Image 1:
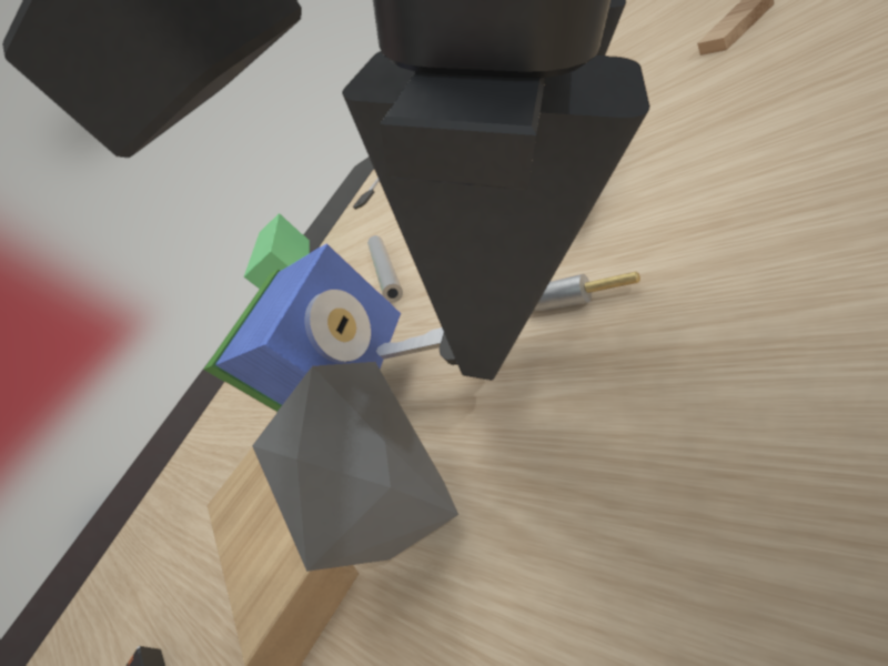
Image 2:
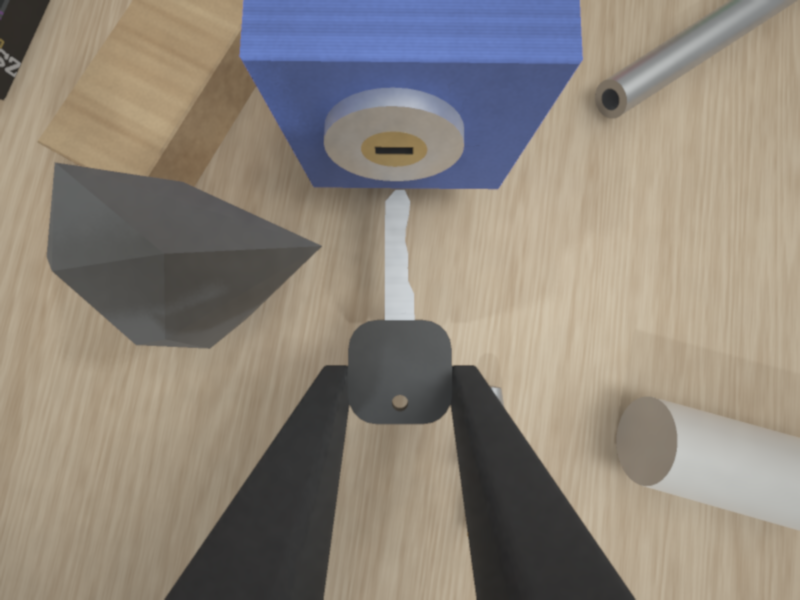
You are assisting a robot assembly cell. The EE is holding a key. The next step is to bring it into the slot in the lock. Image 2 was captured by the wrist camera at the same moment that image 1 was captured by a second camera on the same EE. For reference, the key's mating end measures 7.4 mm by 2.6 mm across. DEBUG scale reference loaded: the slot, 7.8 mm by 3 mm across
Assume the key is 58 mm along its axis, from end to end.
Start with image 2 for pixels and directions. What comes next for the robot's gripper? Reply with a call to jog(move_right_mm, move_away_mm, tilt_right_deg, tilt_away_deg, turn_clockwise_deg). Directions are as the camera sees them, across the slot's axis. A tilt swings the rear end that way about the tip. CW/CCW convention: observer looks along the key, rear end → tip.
jog(-1.4, -19.5, -1, -5, 0)
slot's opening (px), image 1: (342, 324)
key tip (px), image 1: (379, 351)
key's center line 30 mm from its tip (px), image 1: (439, 337)
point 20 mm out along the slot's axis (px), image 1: (378, 310)
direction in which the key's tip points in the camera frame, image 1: [-0.82, 0.19, 0.54]
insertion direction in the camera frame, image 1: [-0.77, 0.23, 0.59]
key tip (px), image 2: (399, 191)
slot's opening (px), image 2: (394, 150)
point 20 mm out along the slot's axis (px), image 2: (392, 247)
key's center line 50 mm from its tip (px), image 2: (399, 388)
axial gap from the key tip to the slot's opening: 0.3 mm
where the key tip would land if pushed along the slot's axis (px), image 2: (400, 190)
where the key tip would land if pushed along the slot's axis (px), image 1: (378, 351)
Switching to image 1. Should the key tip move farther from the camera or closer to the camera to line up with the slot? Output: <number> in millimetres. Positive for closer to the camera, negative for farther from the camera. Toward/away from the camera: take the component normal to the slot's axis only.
13.2
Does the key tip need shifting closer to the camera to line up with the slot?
yes
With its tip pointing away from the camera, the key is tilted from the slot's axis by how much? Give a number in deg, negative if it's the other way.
-3
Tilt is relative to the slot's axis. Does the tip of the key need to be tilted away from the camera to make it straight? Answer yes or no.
yes
